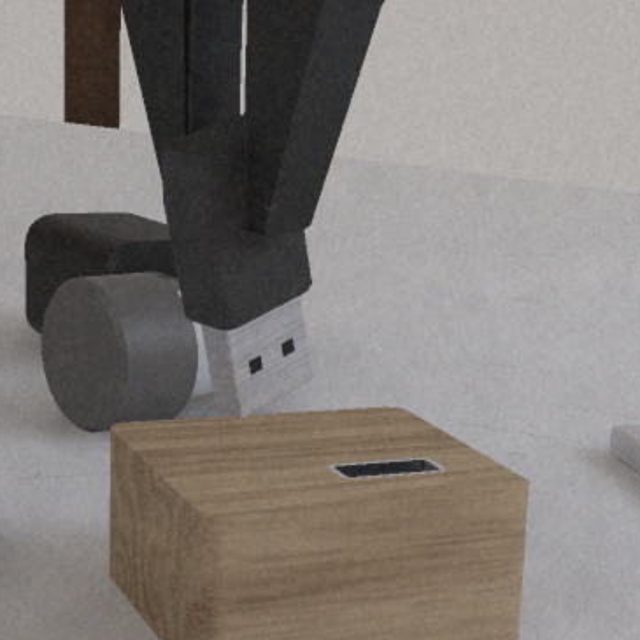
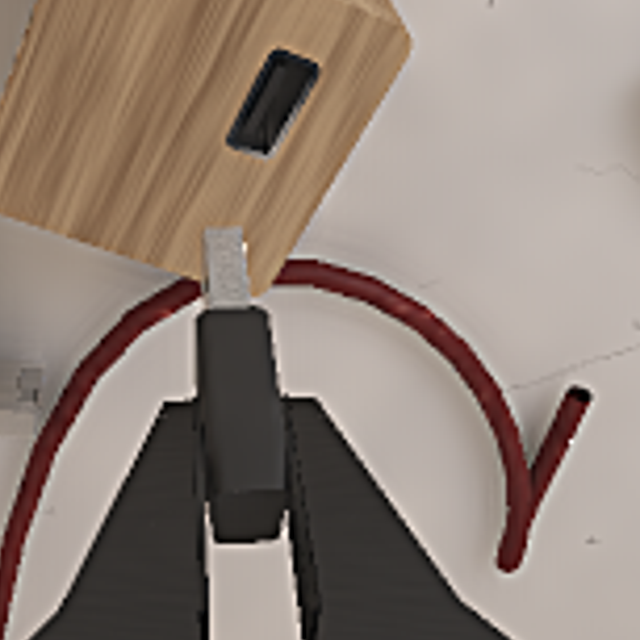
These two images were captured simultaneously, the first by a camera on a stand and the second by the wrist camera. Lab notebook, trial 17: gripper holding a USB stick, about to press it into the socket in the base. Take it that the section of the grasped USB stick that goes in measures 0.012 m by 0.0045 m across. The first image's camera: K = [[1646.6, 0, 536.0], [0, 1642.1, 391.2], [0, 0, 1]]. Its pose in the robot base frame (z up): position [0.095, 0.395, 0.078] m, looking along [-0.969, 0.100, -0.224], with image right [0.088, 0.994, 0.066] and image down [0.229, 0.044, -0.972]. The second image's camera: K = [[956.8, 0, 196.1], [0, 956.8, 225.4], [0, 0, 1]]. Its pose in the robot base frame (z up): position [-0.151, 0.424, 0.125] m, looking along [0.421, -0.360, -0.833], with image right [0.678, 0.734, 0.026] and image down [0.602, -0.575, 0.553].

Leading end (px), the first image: (265, 394)
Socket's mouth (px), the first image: (387, 468)
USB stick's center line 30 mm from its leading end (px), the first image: (225, 156)
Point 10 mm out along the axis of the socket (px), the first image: (391, 391)
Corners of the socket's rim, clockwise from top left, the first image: (332, 466), (424, 459), (441, 470), (348, 478)
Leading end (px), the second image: (220, 258)
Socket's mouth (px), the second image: (272, 106)
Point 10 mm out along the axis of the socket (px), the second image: (280, 146)
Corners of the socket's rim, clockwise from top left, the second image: (276, 53), (315, 69), (268, 155), (230, 141)
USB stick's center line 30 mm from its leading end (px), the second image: (246, 493)
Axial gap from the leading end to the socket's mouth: 10 mm
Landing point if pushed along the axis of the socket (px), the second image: (216, 211)
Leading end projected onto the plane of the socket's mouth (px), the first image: (263, 478)

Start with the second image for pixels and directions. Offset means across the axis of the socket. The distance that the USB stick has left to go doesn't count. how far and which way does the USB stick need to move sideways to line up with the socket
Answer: 9 mm right

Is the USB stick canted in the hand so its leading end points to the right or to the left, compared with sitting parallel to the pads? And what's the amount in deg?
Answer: Left, 2 degrees

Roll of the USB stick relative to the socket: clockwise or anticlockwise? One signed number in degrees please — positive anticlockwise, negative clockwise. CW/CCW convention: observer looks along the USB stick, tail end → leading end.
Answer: +24

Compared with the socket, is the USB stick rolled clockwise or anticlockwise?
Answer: Anticlockwise

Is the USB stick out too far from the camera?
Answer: Yes

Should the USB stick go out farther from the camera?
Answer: No

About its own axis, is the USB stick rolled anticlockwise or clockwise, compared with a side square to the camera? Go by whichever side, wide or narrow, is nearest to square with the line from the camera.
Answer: Clockwise

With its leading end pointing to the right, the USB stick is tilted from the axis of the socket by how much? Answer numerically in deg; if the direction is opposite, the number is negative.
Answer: 0

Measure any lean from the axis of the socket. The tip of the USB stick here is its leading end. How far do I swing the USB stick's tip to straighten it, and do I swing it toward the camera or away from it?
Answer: 17°, away from the camera

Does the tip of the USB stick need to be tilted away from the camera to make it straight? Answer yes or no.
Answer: yes

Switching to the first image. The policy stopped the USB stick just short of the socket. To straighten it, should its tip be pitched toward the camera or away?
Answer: Its tip should be pitched toward the camera.
